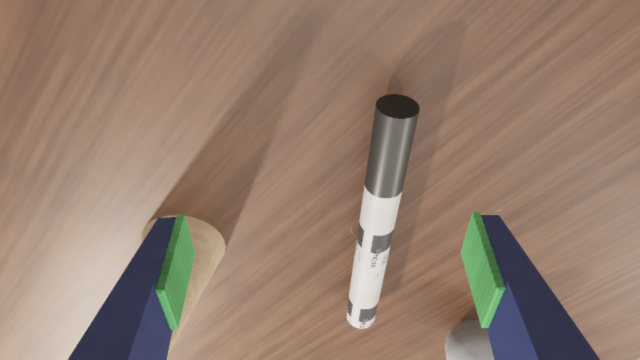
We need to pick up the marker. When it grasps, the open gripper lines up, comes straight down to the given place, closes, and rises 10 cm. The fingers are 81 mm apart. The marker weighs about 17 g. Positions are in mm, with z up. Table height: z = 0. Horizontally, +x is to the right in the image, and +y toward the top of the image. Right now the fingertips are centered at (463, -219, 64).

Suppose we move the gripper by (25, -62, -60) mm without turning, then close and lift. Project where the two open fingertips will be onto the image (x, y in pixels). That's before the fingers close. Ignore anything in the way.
(291, 224) and (464, 222)

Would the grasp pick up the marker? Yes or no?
Yes
